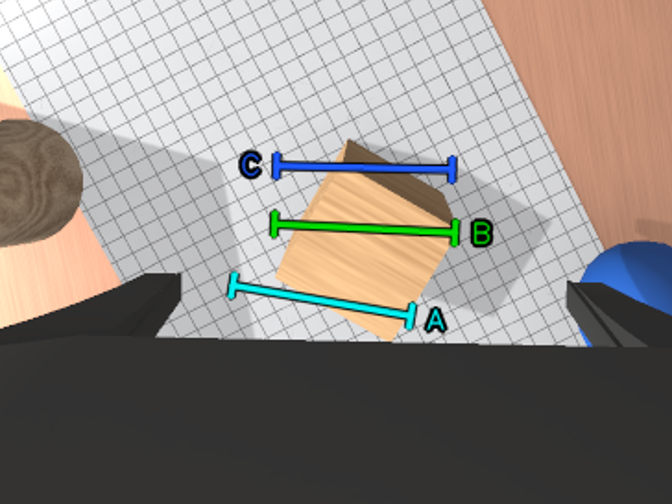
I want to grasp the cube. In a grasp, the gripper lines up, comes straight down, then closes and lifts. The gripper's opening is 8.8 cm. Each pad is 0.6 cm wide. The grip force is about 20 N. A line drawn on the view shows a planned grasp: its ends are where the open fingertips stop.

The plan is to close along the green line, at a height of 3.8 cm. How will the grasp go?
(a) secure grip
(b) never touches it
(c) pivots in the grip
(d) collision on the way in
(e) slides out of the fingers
a
